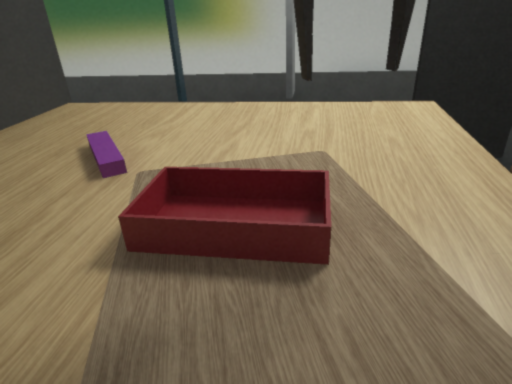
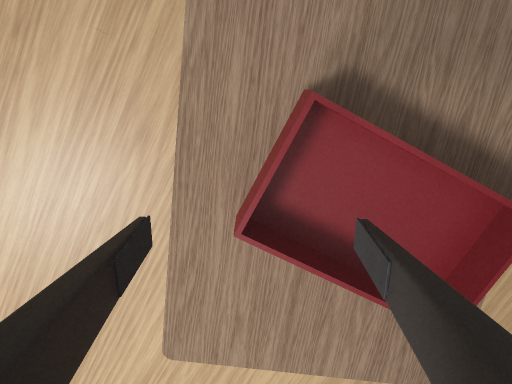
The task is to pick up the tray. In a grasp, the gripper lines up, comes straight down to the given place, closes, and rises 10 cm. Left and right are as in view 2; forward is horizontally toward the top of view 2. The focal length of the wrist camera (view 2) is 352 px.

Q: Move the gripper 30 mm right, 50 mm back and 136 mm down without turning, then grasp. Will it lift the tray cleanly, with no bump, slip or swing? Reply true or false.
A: false

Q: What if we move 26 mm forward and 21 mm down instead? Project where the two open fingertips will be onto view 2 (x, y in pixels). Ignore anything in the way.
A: (160, 148) and (346, 151)

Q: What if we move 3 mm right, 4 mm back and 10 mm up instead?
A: (152, 255) and (370, 257)

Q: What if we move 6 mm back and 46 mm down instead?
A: (179, 203) and (328, 205)

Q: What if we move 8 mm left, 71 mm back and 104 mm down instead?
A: (190, 263) and (294, 264)

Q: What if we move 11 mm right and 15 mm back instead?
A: (184, 268) and (380, 270)

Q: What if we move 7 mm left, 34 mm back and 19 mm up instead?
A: (124, 347) and (341, 349)

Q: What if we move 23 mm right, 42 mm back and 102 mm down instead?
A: (234, 225) and (342, 227)

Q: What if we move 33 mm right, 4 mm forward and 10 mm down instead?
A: (244, 210) and (435, 212)
